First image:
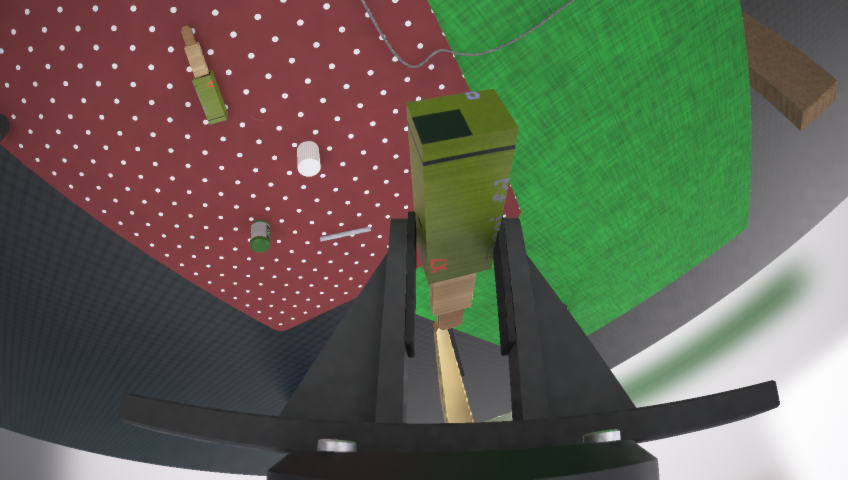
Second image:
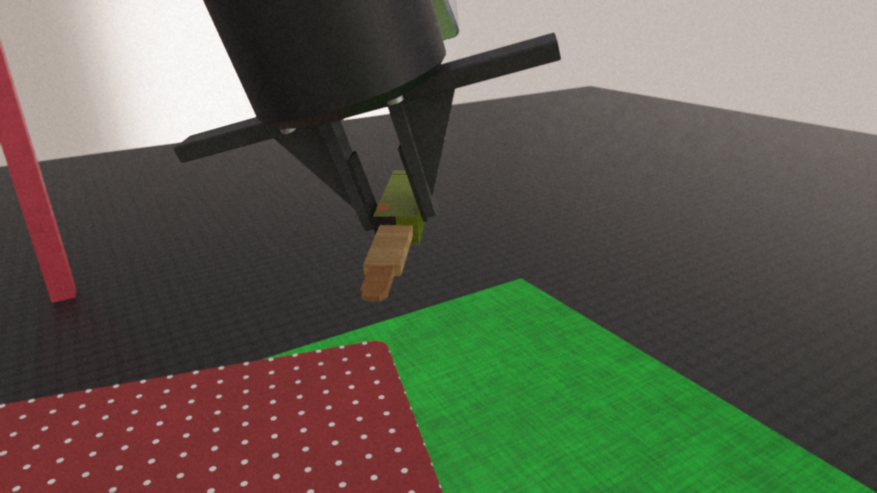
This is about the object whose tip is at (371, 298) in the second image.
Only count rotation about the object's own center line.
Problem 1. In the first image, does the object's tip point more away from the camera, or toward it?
Away

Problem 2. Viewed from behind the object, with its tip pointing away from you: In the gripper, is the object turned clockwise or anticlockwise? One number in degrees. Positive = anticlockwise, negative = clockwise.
+15

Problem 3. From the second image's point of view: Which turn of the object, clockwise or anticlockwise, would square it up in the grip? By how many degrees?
Anticlockwise, 15 degrees

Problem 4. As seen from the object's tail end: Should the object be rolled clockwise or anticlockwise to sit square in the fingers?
Clockwise

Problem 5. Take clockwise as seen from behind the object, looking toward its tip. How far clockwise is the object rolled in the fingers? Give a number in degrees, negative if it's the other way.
-15
